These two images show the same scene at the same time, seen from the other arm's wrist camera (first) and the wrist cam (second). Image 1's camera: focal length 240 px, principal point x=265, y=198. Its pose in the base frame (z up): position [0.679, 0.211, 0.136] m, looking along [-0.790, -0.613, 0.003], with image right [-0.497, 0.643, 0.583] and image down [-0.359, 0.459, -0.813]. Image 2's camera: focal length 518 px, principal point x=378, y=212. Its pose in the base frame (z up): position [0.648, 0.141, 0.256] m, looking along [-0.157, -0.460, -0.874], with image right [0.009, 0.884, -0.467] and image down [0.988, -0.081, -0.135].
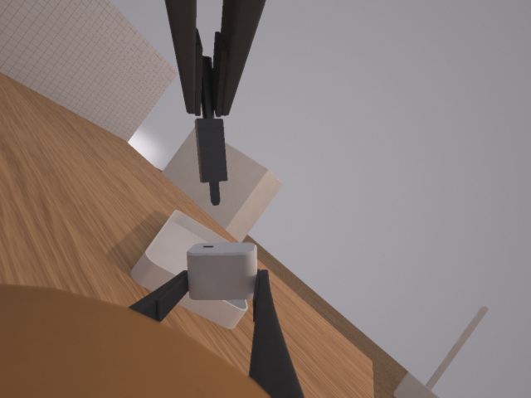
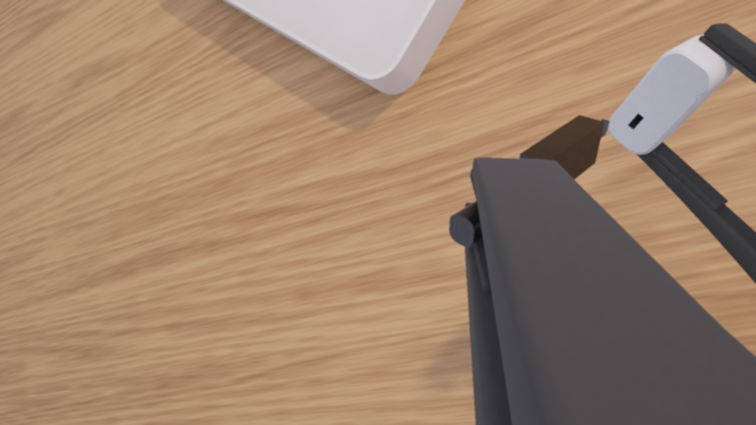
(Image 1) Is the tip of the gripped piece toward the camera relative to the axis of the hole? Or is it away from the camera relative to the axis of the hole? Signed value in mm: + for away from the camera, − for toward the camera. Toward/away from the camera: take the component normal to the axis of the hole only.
1.8

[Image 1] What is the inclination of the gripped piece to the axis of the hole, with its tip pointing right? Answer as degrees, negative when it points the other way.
2.1

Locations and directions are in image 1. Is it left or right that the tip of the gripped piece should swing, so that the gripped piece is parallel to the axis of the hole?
left

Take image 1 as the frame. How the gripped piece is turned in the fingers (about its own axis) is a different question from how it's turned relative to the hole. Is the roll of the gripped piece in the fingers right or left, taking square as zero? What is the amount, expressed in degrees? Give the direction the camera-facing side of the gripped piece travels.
3.9 deg right

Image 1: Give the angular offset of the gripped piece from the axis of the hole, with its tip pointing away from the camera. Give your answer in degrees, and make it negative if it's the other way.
0.4

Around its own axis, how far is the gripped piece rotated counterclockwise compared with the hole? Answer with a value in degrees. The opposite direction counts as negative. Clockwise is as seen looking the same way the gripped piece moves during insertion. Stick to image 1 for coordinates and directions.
24.6
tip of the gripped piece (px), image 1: x=215, y=205
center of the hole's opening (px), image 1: x=208, y=246
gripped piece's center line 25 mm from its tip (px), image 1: x=210, y=146
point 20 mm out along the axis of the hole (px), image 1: x=206, y=201
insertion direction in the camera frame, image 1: [0.01, 0.99, 0.14]
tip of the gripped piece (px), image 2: x=607, y=124
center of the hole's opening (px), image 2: x=635, y=121
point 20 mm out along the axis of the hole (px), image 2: x=603, y=144
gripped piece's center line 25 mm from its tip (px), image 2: x=556, y=161
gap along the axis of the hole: 17.7 mm
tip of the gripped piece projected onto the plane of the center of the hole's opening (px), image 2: x=636, y=105
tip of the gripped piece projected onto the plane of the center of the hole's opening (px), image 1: x=217, y=244
